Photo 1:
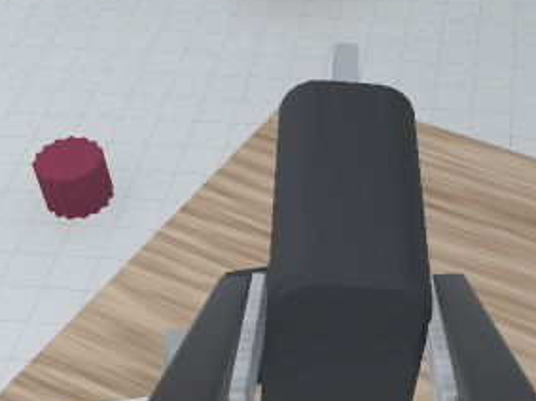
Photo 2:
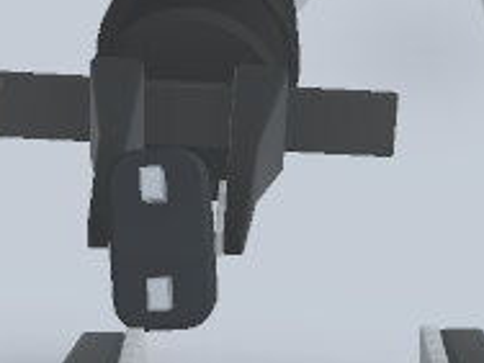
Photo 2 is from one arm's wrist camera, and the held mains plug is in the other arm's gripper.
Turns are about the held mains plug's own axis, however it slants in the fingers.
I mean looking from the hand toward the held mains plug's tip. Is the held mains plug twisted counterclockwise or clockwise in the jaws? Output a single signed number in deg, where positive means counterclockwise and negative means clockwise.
-5.9
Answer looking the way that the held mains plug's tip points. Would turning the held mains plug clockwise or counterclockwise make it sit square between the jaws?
Counterclockwise
